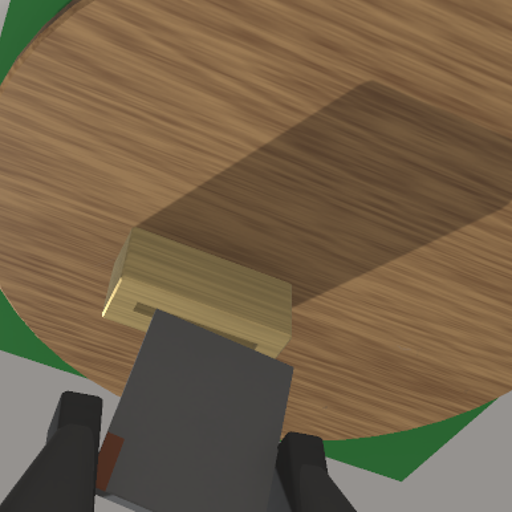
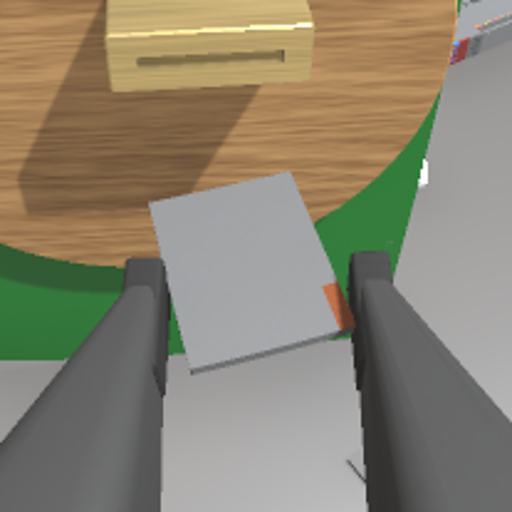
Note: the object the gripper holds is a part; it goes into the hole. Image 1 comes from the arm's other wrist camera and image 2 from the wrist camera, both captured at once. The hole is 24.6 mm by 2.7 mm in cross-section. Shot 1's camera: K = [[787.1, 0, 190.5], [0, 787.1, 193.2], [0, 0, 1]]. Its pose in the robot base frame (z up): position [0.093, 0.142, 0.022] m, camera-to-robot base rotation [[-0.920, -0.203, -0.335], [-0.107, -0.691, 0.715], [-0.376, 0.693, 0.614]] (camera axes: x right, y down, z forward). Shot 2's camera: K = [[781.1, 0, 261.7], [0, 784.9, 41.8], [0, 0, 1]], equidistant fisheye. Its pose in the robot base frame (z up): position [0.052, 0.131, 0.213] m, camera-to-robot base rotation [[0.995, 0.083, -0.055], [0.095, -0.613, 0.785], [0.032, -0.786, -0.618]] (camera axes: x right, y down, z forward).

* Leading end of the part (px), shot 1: (223, 340)
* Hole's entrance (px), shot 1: (196, 327)
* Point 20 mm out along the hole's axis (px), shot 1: (185, 418)
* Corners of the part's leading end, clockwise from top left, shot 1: (156, 307), (294, 366), (289, 373), (153, 315)
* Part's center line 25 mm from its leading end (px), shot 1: (184, 476)
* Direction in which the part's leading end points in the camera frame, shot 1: [0.25, -0.60, 0.76]
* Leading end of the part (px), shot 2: (220, 190)
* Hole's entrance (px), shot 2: (210, 60)
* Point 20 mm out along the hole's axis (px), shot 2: (221, 147)
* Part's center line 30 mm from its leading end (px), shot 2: (270, 339)
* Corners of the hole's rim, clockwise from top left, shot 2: (136, 57), (284, 49), (284, 62), (137, 70)
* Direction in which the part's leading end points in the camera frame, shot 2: [-0.27, -0.57, 0.78]
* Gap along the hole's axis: 15 mm
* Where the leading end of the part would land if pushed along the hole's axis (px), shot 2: (212, 127)
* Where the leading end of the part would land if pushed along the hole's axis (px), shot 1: (228, 275)
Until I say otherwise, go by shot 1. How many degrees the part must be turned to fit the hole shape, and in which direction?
4° clockwise
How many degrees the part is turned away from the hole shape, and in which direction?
4° counterclockwise
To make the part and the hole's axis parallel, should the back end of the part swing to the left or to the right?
Right
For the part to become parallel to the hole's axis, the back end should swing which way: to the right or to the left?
Right
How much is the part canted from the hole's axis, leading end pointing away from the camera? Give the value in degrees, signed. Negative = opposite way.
0
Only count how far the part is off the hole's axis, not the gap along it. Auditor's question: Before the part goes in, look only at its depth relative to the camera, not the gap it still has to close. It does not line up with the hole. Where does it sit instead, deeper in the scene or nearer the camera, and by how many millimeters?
Nearer the camera, 15 mm
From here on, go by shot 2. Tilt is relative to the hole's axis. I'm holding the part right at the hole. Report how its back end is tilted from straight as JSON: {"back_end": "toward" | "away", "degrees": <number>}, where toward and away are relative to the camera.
{"back_end": "toward", "degrees": 2}
